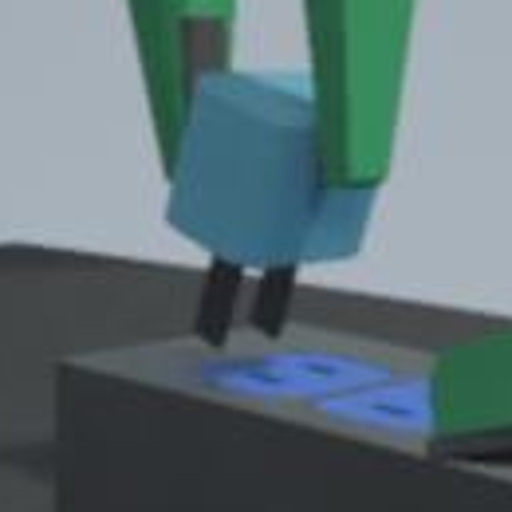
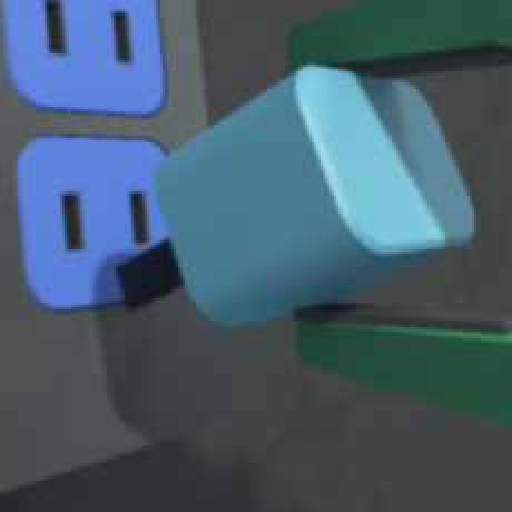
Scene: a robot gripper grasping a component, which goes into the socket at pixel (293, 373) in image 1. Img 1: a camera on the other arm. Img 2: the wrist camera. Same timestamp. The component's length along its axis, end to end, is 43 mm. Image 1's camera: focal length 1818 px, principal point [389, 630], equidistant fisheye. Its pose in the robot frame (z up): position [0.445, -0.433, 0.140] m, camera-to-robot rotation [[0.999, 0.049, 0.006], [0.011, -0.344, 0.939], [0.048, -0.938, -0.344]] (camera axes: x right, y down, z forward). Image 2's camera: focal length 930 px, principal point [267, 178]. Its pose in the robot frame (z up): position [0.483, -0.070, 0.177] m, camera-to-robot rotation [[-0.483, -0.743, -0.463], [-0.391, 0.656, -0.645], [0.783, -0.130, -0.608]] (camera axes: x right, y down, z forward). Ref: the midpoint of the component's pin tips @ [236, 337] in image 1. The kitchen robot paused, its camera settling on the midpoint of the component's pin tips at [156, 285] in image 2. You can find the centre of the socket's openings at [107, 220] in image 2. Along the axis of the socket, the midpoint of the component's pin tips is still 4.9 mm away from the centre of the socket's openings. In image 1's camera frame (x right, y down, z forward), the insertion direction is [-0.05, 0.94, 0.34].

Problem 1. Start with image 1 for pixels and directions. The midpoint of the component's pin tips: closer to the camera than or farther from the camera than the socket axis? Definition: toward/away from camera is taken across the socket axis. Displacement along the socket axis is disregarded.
Farther
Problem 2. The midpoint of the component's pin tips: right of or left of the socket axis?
Left
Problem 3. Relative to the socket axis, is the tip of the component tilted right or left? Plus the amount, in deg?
Left, 12°
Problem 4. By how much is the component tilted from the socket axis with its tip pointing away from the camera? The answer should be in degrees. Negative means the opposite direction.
12
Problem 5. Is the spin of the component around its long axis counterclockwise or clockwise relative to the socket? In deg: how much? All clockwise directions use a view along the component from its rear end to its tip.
0°
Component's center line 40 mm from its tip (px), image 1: [295, 111]
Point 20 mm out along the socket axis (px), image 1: [297, 252]
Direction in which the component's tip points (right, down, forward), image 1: [-0.27, 0.82, 0.51]
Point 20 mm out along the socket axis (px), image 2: [212, 204]
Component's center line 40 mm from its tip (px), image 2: [377, 165]
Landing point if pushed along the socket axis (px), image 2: [132, 287]
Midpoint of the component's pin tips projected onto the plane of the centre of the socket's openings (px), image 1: [235, 365]
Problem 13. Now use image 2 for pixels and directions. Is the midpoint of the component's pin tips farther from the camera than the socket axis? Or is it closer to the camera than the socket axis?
Farther
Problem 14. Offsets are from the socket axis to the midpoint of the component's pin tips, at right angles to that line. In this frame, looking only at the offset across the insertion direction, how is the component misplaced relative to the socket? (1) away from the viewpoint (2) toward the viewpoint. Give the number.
1
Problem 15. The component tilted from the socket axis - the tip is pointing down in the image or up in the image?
Down
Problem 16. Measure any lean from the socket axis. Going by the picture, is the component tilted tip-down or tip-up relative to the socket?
tip-down
